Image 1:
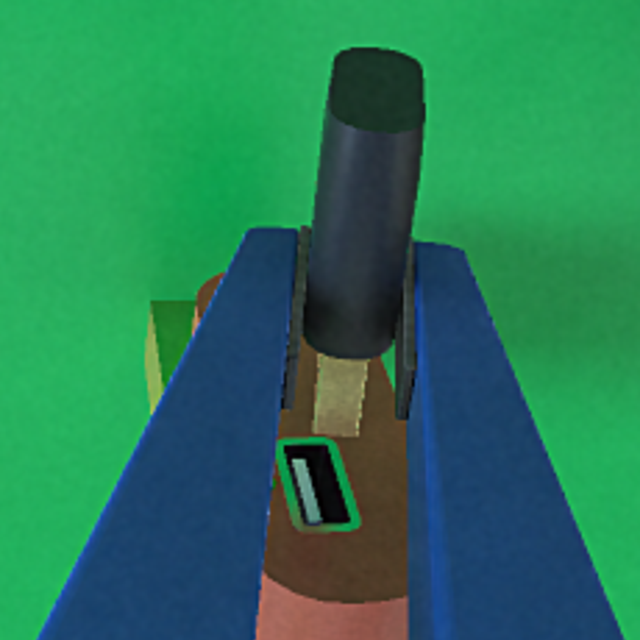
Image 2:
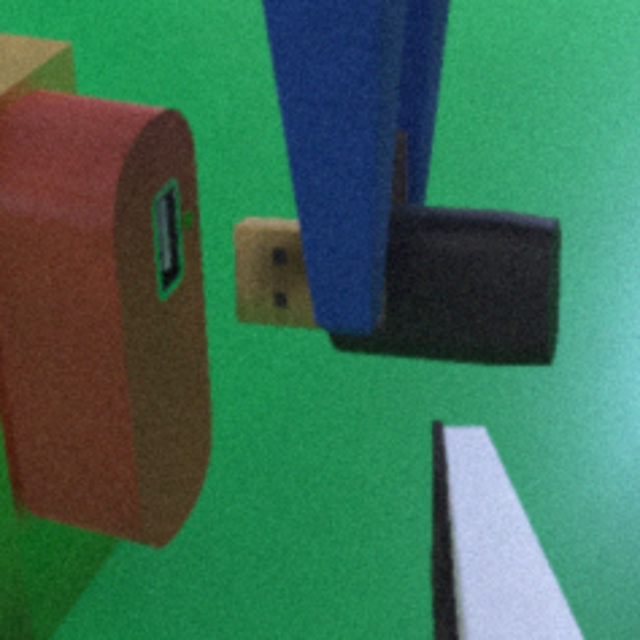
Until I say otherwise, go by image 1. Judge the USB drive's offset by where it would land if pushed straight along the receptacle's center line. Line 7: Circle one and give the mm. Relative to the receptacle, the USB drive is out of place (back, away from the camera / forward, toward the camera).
Back, away from the camera, 2 mm

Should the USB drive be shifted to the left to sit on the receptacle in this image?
Yes

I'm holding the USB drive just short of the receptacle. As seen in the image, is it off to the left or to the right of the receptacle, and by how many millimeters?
To the right, 1 mm

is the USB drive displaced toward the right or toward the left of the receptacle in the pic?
toward the right

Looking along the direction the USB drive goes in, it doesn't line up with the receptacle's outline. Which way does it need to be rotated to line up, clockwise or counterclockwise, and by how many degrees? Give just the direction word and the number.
counterclockwise 14

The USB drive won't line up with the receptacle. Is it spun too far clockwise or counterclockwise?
It's spun 14° too far clockwise.

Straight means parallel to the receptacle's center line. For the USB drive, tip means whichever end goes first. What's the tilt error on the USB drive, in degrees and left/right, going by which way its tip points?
2° right

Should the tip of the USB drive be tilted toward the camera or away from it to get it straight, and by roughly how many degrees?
Toward the camera, 6°
